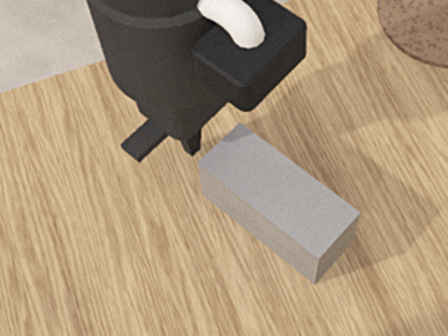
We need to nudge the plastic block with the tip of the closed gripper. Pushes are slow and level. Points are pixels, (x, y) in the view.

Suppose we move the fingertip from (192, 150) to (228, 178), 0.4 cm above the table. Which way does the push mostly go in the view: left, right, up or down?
right

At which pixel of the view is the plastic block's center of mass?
(277, 203)

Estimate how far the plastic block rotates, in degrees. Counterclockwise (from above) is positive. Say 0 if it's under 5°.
0
